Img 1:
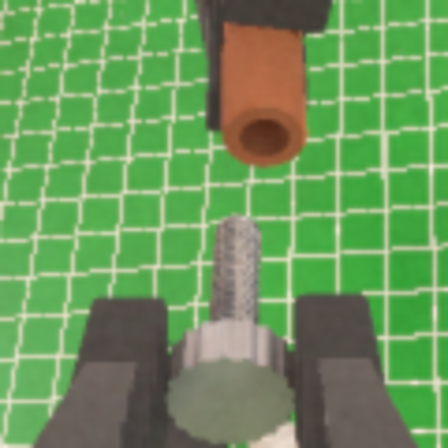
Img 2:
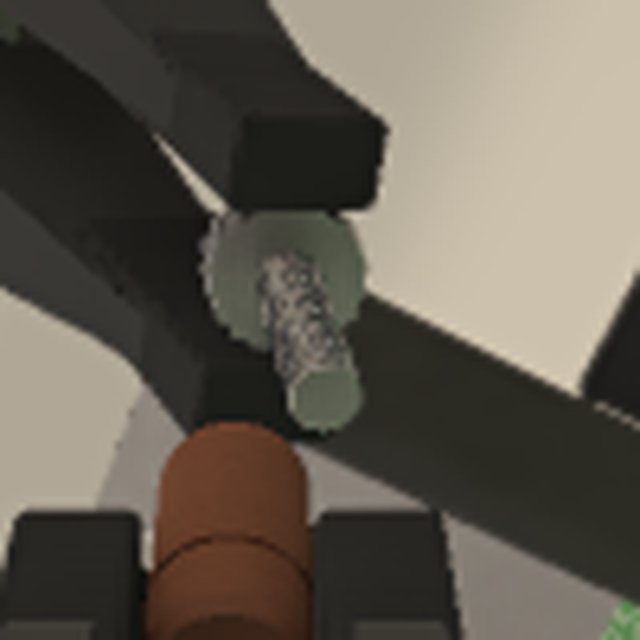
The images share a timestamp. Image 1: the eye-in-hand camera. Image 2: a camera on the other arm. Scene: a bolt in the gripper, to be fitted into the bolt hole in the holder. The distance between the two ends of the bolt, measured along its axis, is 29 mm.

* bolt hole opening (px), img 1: (264,138)
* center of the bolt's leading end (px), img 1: (237,231)
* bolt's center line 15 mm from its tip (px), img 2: (300,319)
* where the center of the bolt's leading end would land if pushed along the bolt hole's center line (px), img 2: (329,457)
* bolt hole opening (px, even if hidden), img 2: (234,488)
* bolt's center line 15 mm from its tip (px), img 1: (234,313)
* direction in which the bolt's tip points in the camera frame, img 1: [0.02, -0.67, 0.74]
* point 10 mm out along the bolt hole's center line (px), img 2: (237,430)
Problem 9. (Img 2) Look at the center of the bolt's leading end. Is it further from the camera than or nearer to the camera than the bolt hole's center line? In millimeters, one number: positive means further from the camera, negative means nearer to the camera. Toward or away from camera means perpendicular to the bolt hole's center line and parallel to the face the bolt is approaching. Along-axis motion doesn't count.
-2.5
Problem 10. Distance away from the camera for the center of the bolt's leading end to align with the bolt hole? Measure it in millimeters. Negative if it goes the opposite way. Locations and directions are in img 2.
2.5
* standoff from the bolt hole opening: 10.4 mm
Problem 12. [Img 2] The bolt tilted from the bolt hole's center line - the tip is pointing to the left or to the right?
right
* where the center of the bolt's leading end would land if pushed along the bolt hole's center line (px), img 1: (237,174)
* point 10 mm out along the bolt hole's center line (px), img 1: (265,193)
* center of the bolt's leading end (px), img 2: (325,398)
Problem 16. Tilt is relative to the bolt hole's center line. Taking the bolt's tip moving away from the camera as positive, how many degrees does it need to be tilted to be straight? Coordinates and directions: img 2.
-3°
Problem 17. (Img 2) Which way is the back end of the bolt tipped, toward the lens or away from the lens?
Toward the lens
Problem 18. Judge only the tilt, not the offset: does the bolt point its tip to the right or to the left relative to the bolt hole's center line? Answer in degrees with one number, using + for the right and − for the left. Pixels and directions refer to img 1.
1
